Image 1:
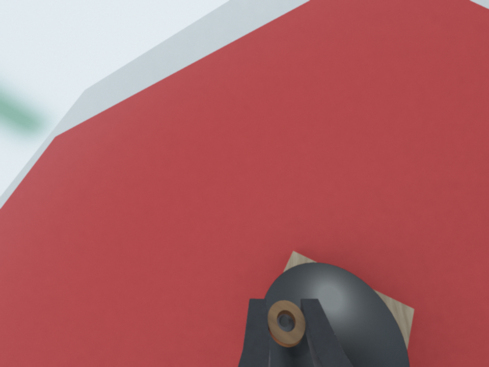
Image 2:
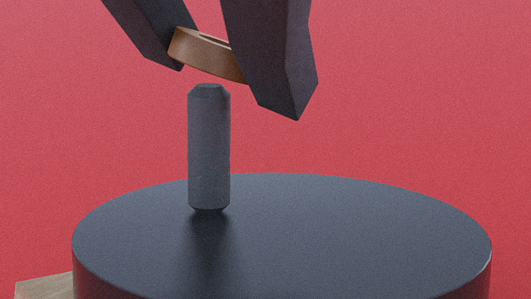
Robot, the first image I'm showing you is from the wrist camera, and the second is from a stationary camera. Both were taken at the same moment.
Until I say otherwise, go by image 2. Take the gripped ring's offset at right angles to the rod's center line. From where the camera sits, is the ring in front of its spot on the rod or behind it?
in front

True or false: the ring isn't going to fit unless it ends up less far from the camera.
False

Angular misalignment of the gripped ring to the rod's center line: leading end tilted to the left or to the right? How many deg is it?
19.4° left

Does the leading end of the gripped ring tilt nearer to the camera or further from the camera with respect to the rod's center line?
nearer

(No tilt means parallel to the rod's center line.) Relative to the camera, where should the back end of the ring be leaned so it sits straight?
Toward the camera

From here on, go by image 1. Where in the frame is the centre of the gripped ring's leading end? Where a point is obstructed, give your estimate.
(285, 324)

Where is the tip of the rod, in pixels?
(283, 321)

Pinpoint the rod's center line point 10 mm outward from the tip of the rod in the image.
(280, 319)

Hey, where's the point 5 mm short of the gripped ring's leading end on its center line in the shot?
(286, 321)

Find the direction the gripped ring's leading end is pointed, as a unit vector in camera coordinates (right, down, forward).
[0.07, 0.79, 0.61]

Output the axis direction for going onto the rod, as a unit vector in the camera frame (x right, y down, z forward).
[0.34, 0.60, 0.72]

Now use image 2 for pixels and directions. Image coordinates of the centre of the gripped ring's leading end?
(211, 69)

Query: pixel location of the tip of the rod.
(208, 85)

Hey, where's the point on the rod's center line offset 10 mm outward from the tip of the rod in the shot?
(208, 37)

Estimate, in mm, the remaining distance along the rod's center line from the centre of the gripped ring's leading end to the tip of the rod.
3.7 mm

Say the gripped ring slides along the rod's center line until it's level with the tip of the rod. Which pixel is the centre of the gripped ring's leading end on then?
(211, 87)

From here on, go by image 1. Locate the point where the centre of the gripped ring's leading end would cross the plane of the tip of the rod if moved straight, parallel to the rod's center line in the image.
(286, 324)

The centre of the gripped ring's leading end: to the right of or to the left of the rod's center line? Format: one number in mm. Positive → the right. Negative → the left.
1.4

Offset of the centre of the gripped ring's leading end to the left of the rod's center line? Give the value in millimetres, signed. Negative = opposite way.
-1.4

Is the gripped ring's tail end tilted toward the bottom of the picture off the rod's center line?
no

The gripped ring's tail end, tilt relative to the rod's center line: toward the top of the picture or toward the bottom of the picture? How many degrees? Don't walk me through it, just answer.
12.2° up
